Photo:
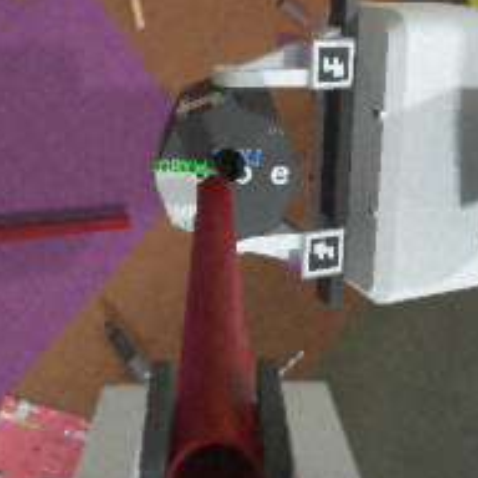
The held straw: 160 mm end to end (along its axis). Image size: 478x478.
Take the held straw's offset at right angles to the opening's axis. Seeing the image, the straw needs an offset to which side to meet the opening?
The right
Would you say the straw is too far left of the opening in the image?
Yes
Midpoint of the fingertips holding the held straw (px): x=215, y=415
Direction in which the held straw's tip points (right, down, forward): [-0.01, -0.02, 1.00]
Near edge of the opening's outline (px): x=227, y=148
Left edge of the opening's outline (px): x=210, y=166
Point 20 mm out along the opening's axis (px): x=229, y=184
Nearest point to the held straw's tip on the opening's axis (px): x=228, y=170
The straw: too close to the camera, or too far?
Too far
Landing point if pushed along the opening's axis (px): x=213, y=184
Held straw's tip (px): x=214, y=190
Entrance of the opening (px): x=227, y=165
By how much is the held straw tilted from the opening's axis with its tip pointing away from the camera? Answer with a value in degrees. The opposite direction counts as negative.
7.8
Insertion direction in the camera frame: [-0.02, -0.15, 0.99]
